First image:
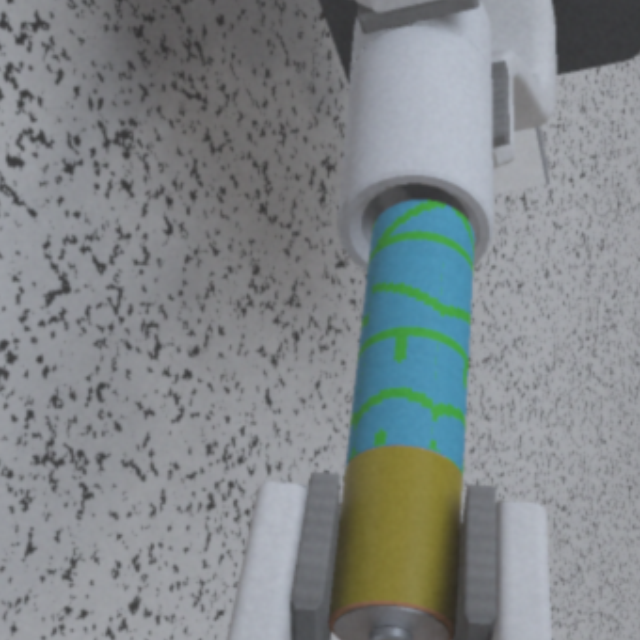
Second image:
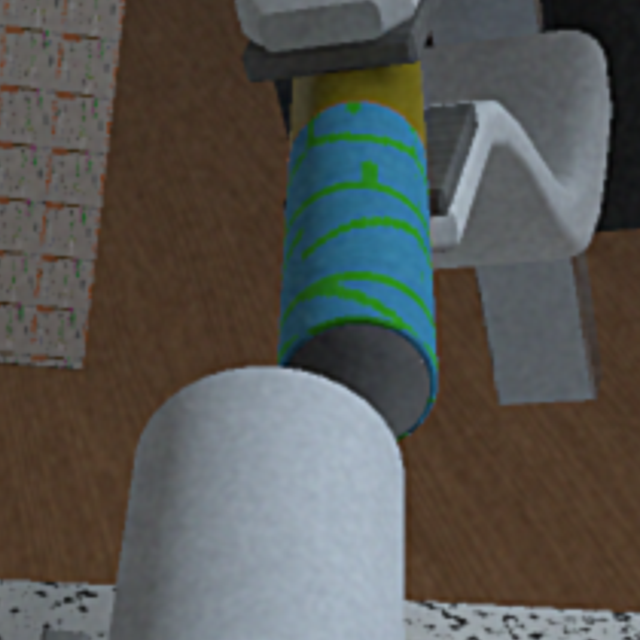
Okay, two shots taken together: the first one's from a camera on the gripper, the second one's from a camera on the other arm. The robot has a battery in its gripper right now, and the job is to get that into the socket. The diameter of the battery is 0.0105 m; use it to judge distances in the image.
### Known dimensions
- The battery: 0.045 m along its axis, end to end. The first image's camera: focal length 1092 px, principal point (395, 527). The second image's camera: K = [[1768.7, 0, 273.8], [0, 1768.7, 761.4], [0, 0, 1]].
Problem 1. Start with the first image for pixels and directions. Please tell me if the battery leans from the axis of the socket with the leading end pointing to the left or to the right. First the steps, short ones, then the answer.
Leading end at (423, 236)
30 mm back along its center line: (403, 487)
If it were straight, that would be at (414, 484)
The difference has a component of 11.8 px to the left
At about 11.4 px/mm, that's 11.8 / 11.4 = 1.0 mm
Its back end leans asin(1.0 / 30) = 2° that way, so its leading end points to the right
Final answer: right
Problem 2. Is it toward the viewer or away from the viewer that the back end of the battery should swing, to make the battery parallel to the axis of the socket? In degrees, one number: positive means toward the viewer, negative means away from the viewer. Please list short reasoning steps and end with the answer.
If it were straight, the battery would be seen about 44° from end-on
It's seen about 46° from end-on
Its back end leans 46 - 44 = 2° away from the viewer, so its leading end points toward the viewer
Final answer: 2
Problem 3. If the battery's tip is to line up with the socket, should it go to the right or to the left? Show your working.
Leading end at (423, 236), socket at (414, 233)
Gap along the axis ≈ 6.2 mm
Pushed straight in, it lands at (424, 193)
Its miss has a component of 8.3 px to the right
Scale that way ≈ 9.38 px/mm
Offset = 8.3 / 9.38 = 0.9 mm
Final answer: left
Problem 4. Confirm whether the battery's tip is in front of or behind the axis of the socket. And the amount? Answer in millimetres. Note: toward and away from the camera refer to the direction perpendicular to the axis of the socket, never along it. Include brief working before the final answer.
The first image: leading end at (423, 236), socket at (414, 233)
The second image: leading end at (356, 388), socket at (268, 474)
Let g be the gap along the axis, d the offset away from the first image's camera, and s the offset to the right in the first image
s ≈ 0.9 mm
In the first image it looks 0.2 mm out along the axis: 0.7 g + 0.71 d = 0.2
In the second image it looks 5.3 mm across the axis (right is positive): -0.96 d - 0.27 s = 5.3
Solving: g = 6.1 mm, d = -5.8 mm
Final answer: 5.8 mm in front
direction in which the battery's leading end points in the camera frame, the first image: [0.07, -0.87, 0.49]
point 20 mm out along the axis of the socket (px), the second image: (281, 292)
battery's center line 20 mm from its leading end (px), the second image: (357, 228)
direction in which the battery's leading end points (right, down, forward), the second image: [-0.03, 0.73, -0.69]
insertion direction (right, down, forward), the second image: [-0.04, 0.75, -0.66]
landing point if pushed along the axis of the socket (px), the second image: (355, 449)
